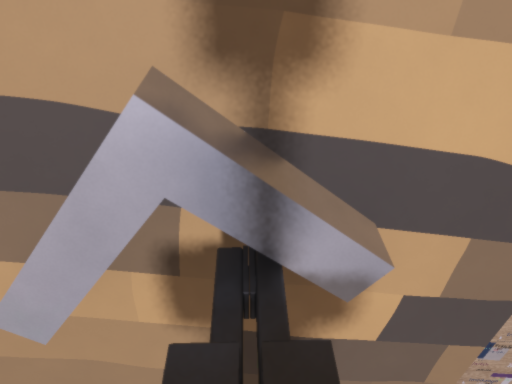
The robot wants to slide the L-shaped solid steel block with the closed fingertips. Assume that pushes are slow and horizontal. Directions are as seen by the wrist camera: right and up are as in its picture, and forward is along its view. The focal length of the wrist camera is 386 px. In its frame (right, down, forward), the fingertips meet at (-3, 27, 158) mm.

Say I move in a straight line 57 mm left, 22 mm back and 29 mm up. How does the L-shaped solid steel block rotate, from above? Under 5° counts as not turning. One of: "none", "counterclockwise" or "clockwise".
none

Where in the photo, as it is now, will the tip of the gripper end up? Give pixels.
(87, 187)

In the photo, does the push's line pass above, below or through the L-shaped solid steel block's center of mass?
Through it

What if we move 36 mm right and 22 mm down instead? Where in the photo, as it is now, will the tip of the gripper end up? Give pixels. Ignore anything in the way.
(336, 311)

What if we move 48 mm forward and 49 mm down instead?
(250, 333)

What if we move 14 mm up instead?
(248, 223)

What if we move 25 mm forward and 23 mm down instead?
(249, 296)

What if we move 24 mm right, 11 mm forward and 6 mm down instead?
(303, 268)
